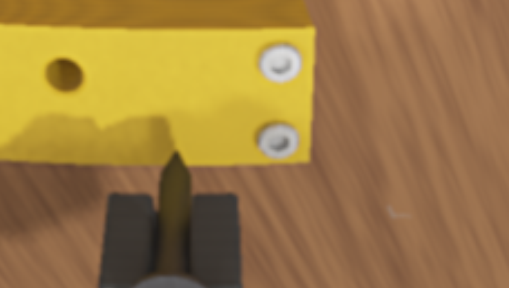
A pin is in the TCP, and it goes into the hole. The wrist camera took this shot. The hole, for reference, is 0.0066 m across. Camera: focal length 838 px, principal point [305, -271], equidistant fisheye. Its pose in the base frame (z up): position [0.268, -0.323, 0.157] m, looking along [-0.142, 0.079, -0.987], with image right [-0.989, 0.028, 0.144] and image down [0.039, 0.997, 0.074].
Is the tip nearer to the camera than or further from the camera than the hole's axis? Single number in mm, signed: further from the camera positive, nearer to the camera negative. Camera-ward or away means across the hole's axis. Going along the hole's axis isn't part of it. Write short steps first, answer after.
Tip at [176, 151], hole at [63, 76]
Gap along the axis ≈ 0.2 mm
Pushed straight in, it lands at [176, 151]
Its miss has a component of 58.2 px further from the camera
Scale that way ≈ 5.04 px/mm
Offset = 58.2 / 5.04 = 11.5 mm
Final answer: 11.5
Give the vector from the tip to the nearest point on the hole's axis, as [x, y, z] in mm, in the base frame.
[17.2, -15.3, 0.0]
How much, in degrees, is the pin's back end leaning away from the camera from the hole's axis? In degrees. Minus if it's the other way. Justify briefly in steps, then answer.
If it were straight, the pin would be seen about 33° from end-on
It's seen about 33° from end-on
Its back end leans 33 - 33 = 0°
Final answer: 0
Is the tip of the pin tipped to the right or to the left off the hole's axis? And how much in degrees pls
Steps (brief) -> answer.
Tip at [176, 151]
30 mm back along its center line: [172, 263]
If it were straight, that would be at [179, 264]
The difference has a component of 6.9 px to the left
At about 7.33 px/mm, that's 6.9 / 7.33 = 0.9 mm
Its back end leans asin(0.9 / 30) = 2° that way, so its tip points to the right
Final answer: right, 2 degrees
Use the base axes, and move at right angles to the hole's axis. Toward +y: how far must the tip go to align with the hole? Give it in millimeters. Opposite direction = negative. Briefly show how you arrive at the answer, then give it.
Move to the right ≈ -19.9 mm, along [-0.98, 0.20, 0.00]
Move further from the camera ≈ -11.5 mm, along [0.20, 0.98, 0.00]
y: -19.9 × 0.2 + -11.5 × 0.98 = -15.2 mm
Final answer: -15.2
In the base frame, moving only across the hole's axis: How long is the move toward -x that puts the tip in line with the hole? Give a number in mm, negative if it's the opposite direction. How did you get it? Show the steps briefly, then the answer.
Move to the right ≈ -19.9 mm, along [-0.98, 0.20, 0.00]
Move further from the camera ≈ -11.5 mm, along [0.20, 0.98, 0.00]
x: -19.9 × -0.98 + -11.5 × 0.2 = 17.2 mm
Final answer: -17.2
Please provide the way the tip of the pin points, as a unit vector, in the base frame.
[-0.03, 0.01, -1.00]
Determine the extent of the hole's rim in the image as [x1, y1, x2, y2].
[44, 59, 83, 94]
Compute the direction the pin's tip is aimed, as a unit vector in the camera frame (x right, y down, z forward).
[-0.11, -0.07, 0.99]
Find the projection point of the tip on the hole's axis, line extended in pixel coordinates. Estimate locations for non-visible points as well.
[63, 77]
